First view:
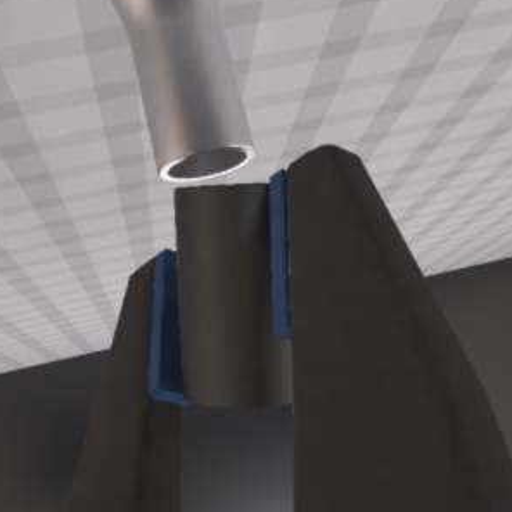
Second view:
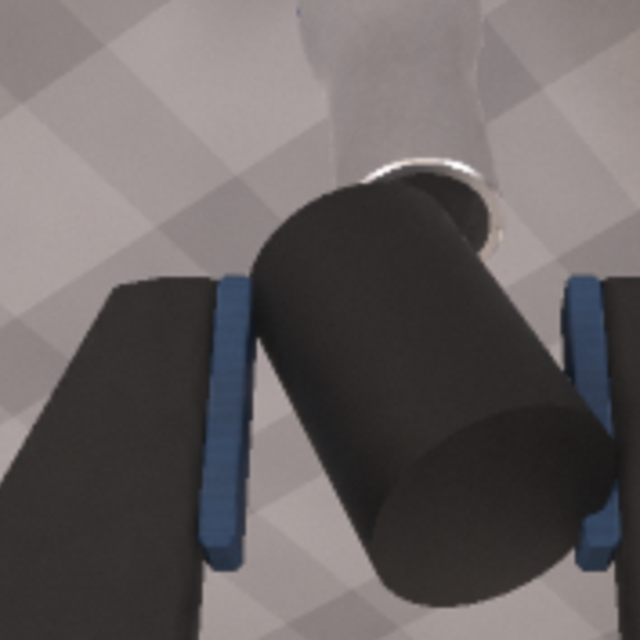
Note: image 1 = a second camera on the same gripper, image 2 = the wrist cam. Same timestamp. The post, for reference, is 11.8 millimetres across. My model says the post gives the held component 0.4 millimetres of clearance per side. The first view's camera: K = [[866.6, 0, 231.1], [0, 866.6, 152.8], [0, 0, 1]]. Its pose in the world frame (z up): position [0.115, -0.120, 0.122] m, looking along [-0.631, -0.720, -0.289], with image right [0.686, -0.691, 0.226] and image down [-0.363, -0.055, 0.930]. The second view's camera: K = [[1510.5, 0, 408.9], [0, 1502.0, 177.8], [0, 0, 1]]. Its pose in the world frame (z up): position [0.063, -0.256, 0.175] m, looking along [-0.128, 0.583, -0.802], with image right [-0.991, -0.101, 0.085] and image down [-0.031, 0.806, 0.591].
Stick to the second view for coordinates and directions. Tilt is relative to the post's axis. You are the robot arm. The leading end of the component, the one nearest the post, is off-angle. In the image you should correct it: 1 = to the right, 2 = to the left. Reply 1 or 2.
1
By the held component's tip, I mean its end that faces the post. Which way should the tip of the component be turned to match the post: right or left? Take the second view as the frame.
Right
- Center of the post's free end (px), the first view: (207, 164)
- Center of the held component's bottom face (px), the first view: (241, 184)
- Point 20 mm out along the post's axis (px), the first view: (246, 333)
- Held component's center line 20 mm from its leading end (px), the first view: (249, 364)
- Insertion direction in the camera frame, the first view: [-0.23, -0.93, 0.29]
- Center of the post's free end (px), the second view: (421, 228)
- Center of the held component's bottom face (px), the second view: (352, 274)
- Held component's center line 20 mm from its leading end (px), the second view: (476, 475)
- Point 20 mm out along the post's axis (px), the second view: (452, 437)
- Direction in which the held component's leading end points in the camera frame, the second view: [-0.38, -0.53, 0.76]
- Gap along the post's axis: 4.3 mm
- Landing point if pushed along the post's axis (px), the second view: (349, 234)
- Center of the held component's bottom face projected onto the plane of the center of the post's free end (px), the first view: (232, 148)
